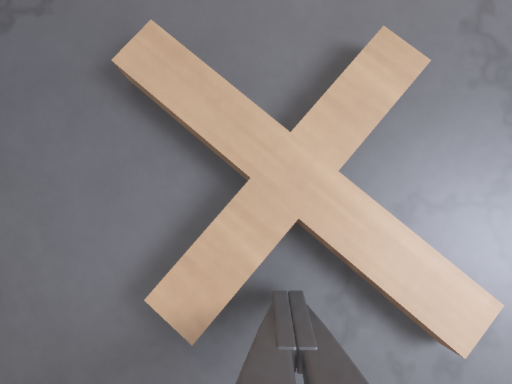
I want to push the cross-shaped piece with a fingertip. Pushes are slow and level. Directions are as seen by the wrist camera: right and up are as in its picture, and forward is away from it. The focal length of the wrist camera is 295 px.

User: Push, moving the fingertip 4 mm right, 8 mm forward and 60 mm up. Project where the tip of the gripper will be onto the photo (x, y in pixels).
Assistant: (294, 143)

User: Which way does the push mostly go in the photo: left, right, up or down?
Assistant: up

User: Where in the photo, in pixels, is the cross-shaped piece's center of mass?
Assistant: (292, 178)

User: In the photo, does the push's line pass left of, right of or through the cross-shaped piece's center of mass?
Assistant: Through it

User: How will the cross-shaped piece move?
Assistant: It slides along with almost no turn.

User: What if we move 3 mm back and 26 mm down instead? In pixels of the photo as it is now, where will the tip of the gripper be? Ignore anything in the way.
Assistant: (288, 376)
